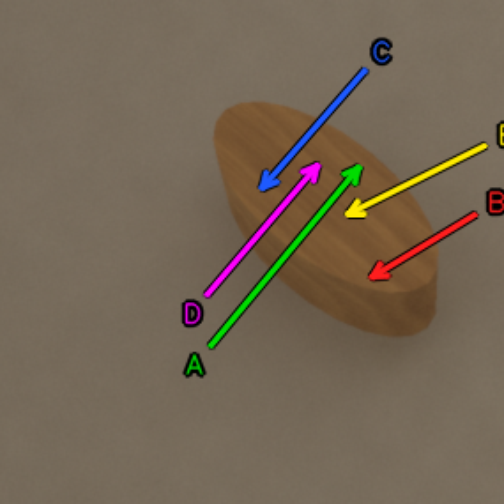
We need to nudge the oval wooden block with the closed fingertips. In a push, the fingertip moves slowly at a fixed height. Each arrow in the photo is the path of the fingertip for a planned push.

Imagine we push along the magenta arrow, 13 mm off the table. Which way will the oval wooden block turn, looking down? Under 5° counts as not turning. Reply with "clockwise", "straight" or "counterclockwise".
clockwise
